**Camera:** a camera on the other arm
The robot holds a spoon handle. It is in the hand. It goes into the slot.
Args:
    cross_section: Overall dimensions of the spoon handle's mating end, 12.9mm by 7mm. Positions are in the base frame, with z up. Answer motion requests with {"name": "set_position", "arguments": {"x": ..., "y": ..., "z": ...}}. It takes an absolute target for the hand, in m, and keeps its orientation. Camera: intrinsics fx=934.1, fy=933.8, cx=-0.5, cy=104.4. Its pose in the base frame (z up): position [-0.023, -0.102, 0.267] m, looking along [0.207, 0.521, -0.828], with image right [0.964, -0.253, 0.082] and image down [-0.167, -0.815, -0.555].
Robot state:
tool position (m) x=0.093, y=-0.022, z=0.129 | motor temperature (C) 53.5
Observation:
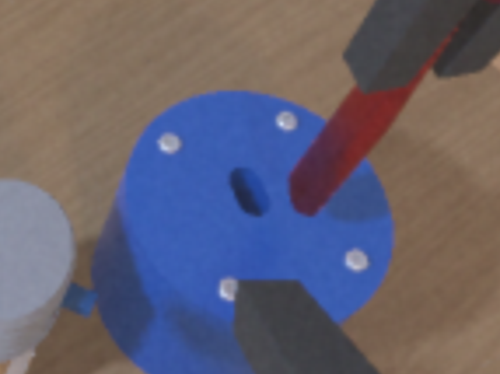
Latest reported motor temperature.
53.5 C
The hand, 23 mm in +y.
{"name": "set_position", "arguments": {"x": 0.093, "y": 0.001, "z": 0.129}}
